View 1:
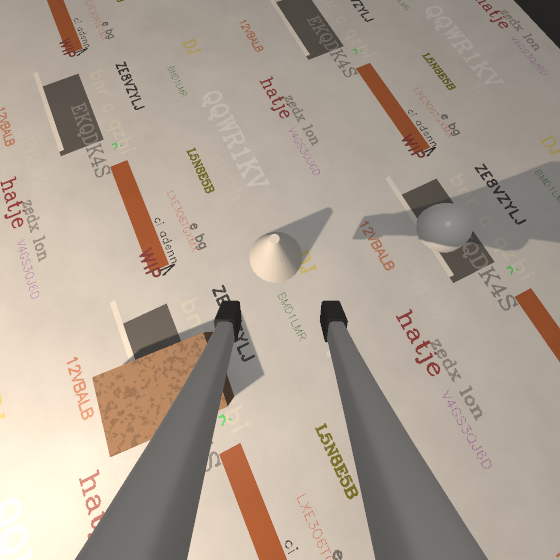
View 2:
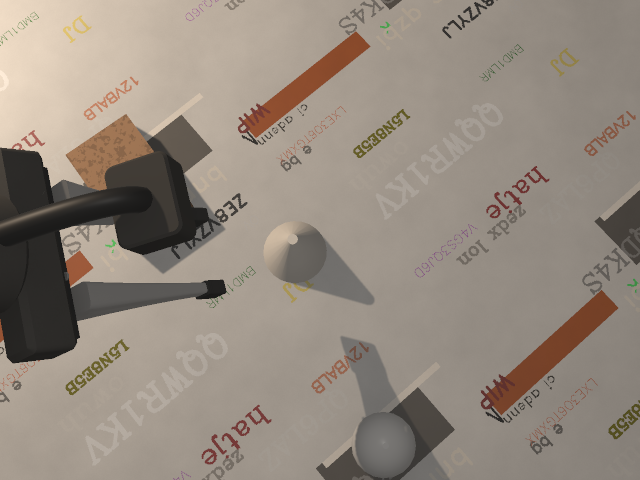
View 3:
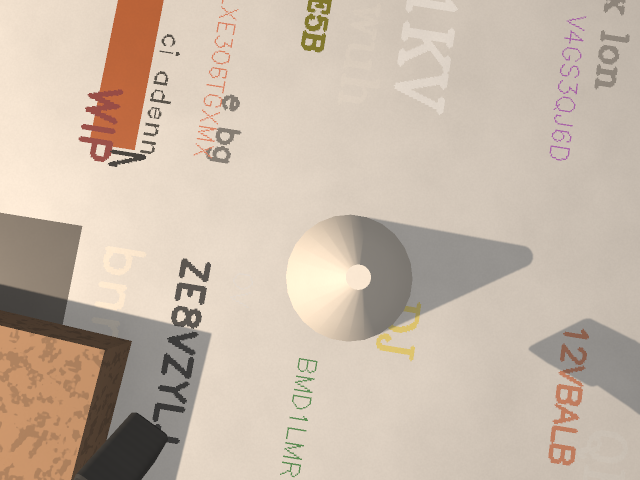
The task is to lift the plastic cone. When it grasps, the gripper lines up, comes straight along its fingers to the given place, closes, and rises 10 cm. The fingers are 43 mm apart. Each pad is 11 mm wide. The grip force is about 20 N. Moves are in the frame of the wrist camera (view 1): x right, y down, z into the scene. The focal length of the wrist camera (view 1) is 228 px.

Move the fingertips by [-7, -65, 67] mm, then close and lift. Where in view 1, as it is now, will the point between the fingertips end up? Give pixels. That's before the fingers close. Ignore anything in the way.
[271, 222]

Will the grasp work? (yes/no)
no
